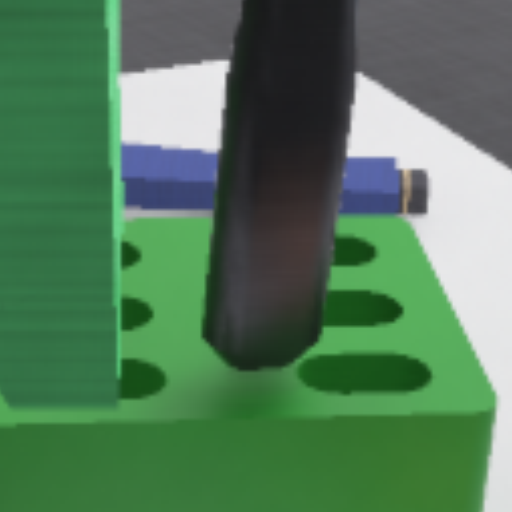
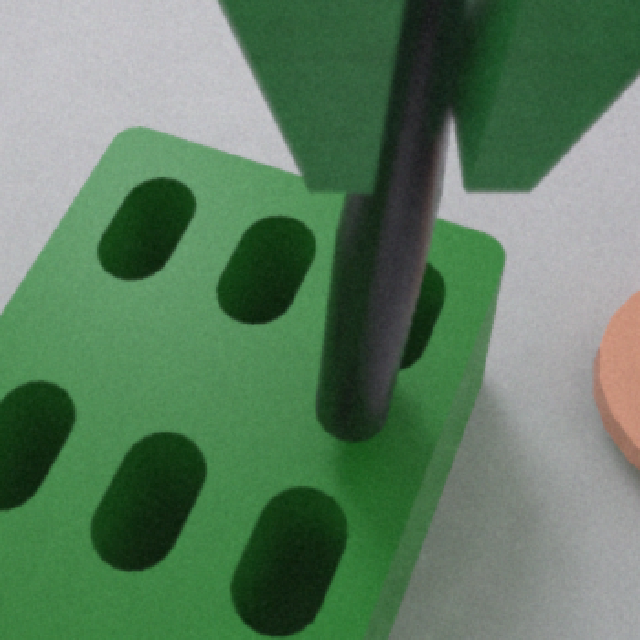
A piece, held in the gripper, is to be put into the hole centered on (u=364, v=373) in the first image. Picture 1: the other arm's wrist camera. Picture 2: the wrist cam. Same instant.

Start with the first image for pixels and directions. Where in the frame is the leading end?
[258, 358]

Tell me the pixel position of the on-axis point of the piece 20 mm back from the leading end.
[274, 225]

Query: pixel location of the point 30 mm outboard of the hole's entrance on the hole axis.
[384, 164]

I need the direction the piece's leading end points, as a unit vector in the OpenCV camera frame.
[-0.07, 0.82, 0.57]

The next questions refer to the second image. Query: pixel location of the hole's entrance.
[395, 312]

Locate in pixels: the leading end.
[355, 395]

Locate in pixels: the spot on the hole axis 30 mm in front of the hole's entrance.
[401, 178]

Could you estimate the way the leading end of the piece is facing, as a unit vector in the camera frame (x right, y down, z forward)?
[0.00, 0.58, 0.82]

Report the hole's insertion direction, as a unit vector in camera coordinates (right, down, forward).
[0.09, 0.58, 0.81]

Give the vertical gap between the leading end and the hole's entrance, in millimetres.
2.6

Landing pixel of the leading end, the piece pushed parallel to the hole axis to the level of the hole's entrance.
[355, 404]

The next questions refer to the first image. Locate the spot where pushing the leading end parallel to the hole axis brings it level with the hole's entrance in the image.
[257, 375]

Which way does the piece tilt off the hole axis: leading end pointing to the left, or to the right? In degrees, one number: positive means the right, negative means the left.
-3

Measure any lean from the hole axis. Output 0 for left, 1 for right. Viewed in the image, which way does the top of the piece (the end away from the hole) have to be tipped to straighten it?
0

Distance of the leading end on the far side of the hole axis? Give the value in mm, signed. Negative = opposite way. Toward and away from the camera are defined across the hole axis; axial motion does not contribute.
-2.9

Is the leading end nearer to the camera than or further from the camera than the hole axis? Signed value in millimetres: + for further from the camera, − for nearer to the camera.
-2.9

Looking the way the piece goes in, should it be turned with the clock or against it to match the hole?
With it

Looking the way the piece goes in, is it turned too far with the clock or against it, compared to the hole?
Against it

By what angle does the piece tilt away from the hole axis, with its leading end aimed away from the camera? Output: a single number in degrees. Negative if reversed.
+4

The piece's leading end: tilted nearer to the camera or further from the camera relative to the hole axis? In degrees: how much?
4° further

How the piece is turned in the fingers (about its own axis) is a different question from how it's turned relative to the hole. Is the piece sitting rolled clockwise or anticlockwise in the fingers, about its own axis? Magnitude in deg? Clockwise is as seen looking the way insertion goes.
16° clockwise

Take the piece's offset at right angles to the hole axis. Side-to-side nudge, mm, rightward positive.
14.1 mm

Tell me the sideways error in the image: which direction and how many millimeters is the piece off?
Left, 14.1 mm
